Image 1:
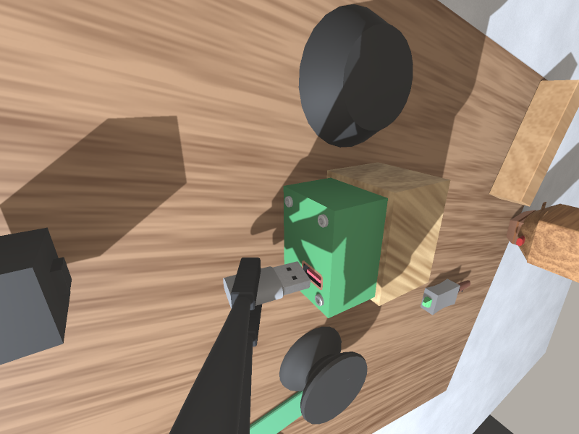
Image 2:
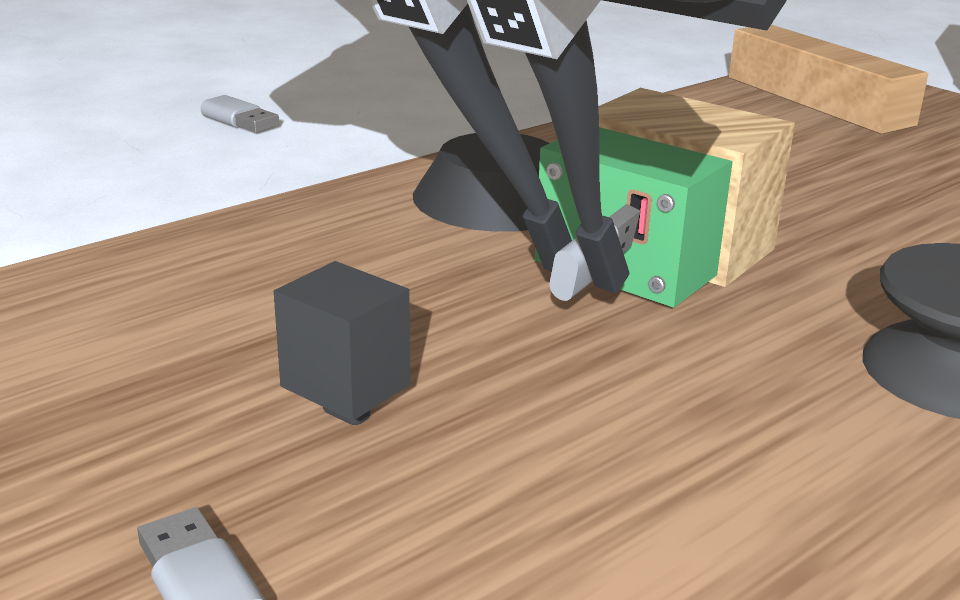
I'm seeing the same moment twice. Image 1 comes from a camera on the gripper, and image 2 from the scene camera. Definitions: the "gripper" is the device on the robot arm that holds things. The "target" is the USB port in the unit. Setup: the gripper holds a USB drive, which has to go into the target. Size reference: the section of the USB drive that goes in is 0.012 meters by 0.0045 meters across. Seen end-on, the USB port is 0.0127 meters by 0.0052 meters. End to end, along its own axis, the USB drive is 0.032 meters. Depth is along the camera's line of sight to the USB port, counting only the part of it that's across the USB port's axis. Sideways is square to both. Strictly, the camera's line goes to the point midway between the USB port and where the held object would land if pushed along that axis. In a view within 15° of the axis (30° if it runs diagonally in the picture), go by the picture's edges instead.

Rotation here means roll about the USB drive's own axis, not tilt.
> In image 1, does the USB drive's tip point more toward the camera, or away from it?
Away

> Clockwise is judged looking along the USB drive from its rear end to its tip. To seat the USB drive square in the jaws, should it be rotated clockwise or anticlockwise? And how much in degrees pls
Anticlockwise, 11 degrees
